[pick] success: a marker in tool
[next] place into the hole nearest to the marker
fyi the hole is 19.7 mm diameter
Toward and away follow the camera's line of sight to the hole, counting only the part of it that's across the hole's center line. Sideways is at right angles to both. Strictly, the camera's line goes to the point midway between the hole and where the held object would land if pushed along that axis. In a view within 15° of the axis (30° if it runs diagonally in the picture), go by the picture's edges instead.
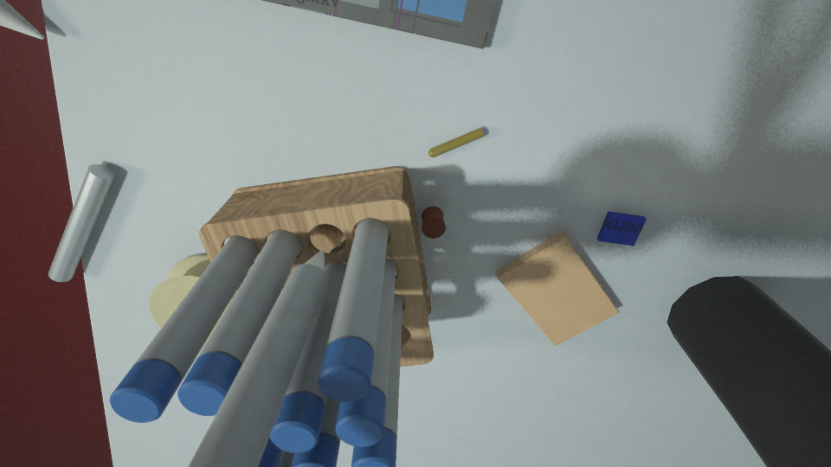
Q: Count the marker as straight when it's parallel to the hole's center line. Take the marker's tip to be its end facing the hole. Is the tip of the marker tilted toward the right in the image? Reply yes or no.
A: yes
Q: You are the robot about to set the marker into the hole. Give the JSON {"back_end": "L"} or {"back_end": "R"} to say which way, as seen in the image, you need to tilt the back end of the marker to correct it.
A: {"back_end": "R"}
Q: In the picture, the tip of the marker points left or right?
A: right
